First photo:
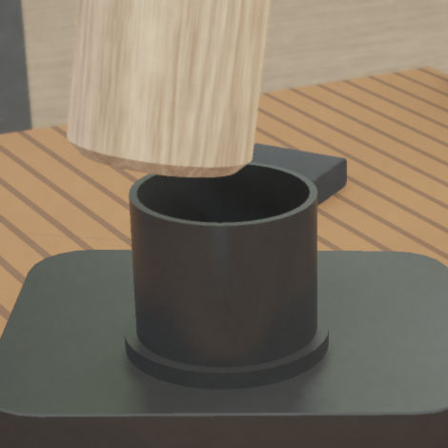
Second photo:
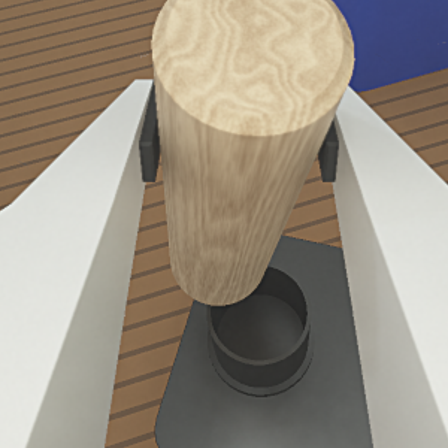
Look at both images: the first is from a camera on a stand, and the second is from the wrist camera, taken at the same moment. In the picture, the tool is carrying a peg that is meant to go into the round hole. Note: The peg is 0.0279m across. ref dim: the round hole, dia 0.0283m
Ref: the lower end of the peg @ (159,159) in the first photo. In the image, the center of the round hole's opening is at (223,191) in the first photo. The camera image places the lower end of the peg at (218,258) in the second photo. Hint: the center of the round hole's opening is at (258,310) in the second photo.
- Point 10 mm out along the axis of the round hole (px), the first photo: (222,133)
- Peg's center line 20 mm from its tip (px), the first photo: (172,28)
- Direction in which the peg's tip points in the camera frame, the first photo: [-0.15, 0.95, 0.27]
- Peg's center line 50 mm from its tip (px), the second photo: (228,199)
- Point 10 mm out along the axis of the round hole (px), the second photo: (257,298)
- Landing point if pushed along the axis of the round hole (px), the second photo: (220,272)
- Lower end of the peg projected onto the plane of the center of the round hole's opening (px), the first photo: (162,222)

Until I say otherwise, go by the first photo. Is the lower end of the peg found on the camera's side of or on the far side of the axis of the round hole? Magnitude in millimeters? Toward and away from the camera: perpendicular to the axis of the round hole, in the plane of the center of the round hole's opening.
Camera's side, 13 mm

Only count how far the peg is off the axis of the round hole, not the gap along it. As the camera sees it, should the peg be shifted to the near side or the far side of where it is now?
the far side

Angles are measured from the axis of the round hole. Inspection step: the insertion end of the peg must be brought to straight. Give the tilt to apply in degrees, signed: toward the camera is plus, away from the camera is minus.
-9°

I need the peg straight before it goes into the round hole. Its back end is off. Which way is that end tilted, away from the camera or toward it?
Away from the camera.

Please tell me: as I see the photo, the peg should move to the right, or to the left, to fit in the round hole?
To the right

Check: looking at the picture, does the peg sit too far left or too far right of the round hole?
Too far left

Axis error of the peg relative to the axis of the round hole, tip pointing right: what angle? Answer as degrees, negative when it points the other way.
-8

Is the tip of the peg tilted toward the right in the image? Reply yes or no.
no
